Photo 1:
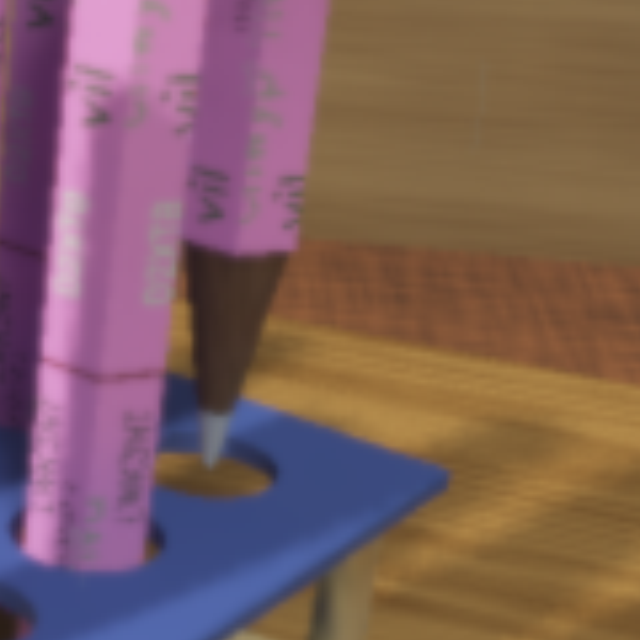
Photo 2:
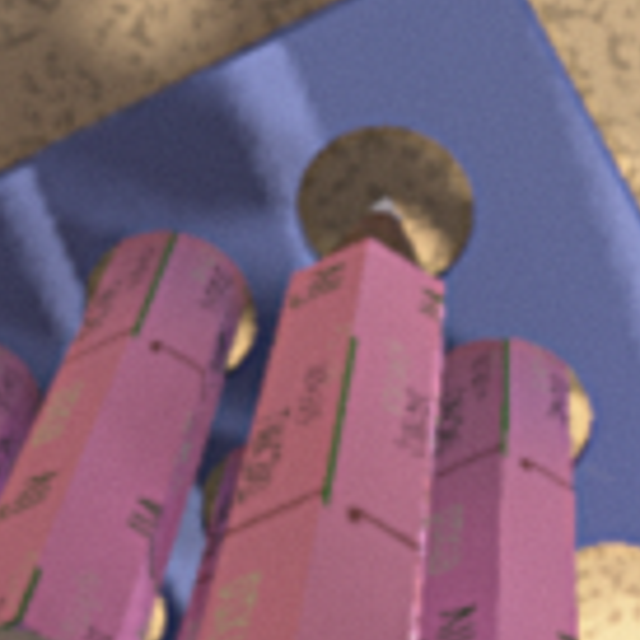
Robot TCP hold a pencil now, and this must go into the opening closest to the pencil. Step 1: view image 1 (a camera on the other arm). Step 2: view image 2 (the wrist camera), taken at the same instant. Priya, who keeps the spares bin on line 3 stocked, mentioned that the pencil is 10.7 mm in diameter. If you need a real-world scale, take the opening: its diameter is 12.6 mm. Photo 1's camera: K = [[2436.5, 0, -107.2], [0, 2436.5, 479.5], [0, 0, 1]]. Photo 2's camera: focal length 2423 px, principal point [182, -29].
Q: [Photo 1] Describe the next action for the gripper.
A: It's lined up and straight, so push it straight in.
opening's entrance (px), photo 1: [204, 464]
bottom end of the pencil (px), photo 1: [209, 462]
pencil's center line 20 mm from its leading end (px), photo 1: [236, 241]
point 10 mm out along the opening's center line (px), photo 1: [217, 356]
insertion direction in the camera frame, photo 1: [-0.05, 0.89, 0.45]
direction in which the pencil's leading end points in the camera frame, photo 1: [-0.05, 0.89, 0.45]
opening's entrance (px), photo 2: [384, 210]
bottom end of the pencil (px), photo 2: [386, 206]
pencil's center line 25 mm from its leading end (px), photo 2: [362, 346]
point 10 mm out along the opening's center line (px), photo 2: [375, 261]
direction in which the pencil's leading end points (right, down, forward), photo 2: [0.14, -0.24, 0.96]
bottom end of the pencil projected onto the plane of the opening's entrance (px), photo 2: [386, 205]
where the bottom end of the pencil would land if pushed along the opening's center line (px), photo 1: [209, 464]
